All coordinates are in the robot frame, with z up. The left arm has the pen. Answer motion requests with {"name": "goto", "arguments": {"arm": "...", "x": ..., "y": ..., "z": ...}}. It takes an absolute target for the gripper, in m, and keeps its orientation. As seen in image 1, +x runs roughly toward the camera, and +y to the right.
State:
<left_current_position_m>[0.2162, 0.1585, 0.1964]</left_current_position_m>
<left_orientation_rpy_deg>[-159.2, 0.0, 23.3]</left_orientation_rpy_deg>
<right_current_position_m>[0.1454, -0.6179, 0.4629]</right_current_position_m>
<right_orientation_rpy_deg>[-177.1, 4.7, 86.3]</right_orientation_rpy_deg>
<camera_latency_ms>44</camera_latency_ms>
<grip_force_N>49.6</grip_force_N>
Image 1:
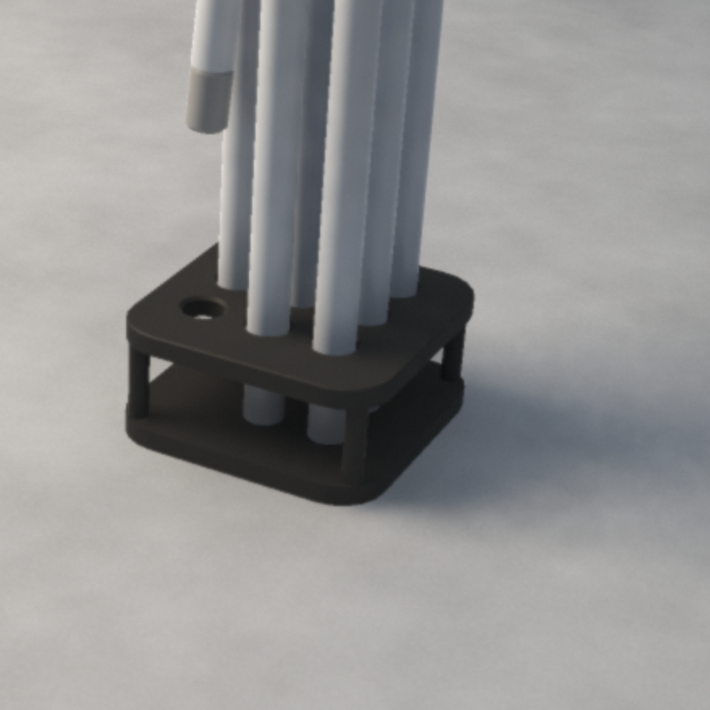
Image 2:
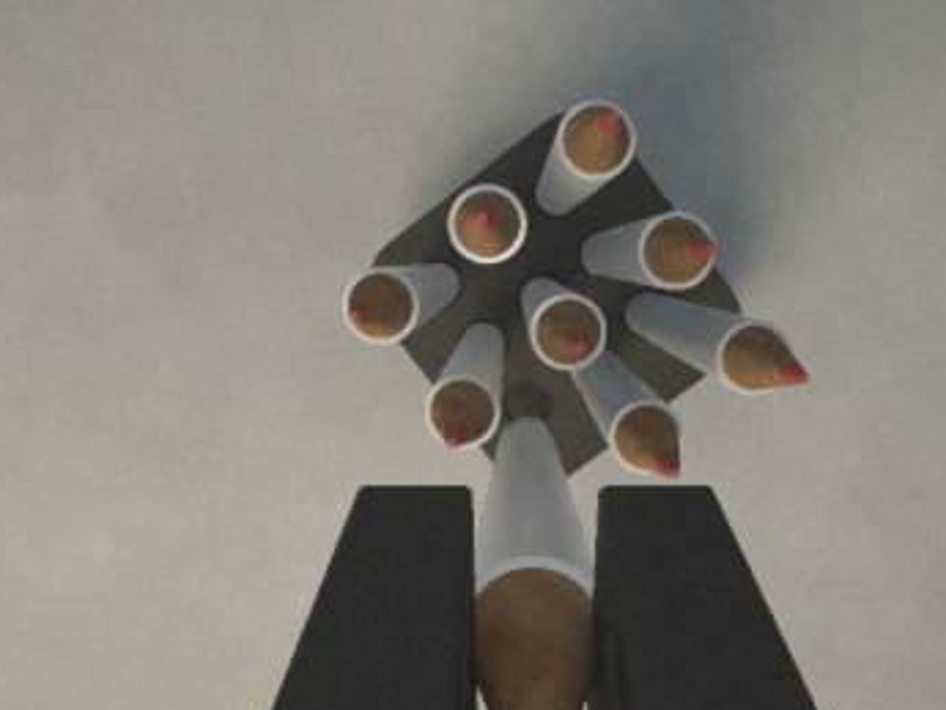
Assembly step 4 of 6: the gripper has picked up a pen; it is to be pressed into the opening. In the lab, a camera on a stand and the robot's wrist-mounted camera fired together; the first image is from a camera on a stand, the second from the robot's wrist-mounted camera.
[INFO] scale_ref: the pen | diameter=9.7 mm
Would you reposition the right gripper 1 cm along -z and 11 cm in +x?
{"name": "goto", "arguments": {"arm": "right", "x": 0.2554, "y": -0.6179, "z": 0.4529}}

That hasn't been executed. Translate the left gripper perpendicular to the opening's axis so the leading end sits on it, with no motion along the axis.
{"name": "goto", "arguments": {"arm": "left", "x": 0.2170, "y": 0.1593, "z": 0.1964}}
